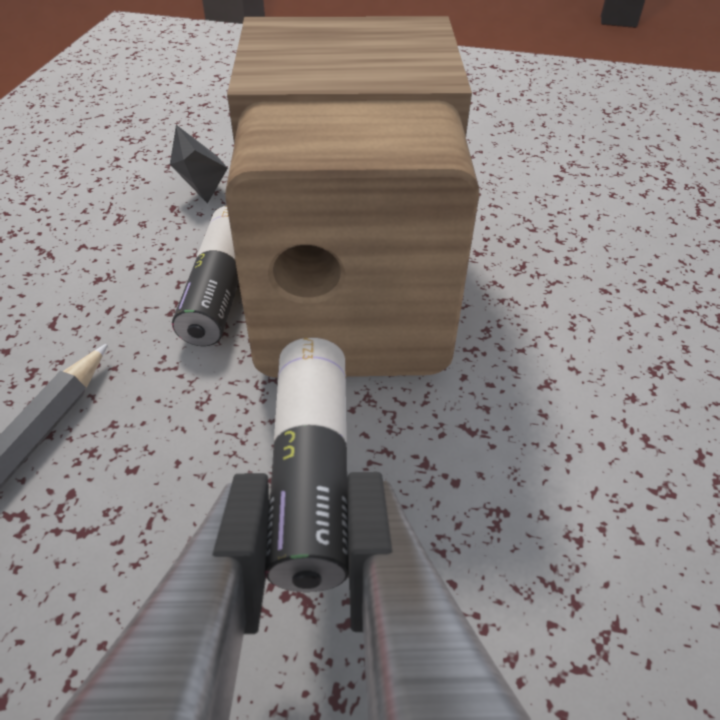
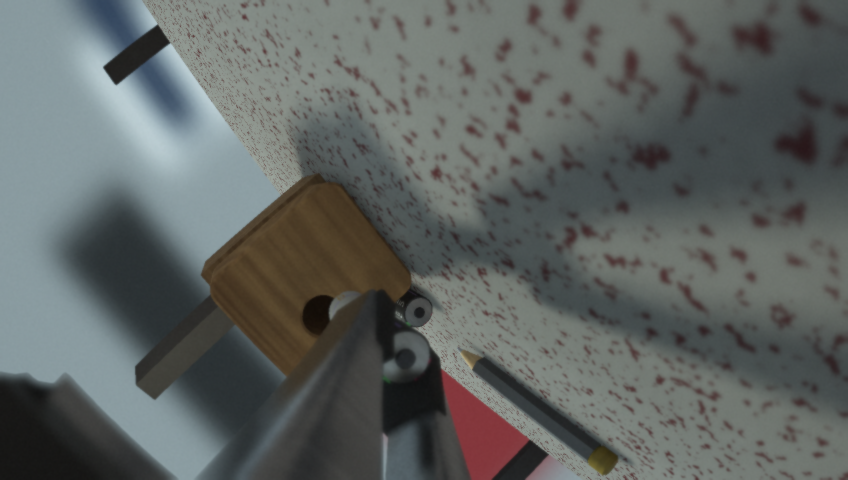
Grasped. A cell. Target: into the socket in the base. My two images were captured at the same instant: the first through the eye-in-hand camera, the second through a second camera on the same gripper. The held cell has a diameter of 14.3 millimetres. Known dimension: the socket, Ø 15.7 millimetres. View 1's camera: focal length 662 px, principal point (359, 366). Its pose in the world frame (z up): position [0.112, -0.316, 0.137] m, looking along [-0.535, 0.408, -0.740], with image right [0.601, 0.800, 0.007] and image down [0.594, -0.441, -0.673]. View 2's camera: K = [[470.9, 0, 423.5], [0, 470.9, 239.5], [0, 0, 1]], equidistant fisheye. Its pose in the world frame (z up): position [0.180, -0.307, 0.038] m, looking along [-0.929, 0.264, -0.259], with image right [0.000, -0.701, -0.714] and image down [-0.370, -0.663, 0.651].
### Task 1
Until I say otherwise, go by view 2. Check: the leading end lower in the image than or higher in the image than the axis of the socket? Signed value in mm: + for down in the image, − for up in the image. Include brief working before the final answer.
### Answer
Leading end at (349, 311), socket at (323, 316)
Gap along the axis ≈ 19.5 mm
Pushed straight in, it lands at (336, 299)
Its miss has a component of 15.1 px up in the image
Scale that way ≈ 2.61 px/mm
Offset = 15.1 / 2.61 = 5.8 mm
Answer: -5.8

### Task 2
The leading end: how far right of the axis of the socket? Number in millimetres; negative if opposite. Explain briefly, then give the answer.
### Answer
Leading end at (349, 311), socket at (323, 316)
Gap along the axis ≈ 19.5 mm
Pushed straight in, it lands at (336, 299)
Its miss has a component of 13.5 px right
Scale that way ≈ 2.61 px/mm
Offset = 13.5 / 2.61 = 5.2 mm
Answer: 5.2

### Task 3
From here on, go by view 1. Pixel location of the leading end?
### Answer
(312, 359)

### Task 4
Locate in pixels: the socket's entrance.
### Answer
(306, 275)

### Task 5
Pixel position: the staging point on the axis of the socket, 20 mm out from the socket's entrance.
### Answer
(304, 336)

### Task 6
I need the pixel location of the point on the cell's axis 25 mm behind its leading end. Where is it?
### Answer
(310, 453)

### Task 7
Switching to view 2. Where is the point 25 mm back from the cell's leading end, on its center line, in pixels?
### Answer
(372, 331)

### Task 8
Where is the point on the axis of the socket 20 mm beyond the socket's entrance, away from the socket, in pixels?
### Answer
(335, 330)

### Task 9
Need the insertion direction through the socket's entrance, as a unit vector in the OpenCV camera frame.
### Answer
[-0.40, -0.08, 0.91]

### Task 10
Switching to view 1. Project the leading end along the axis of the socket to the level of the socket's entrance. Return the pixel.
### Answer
(313, 299)
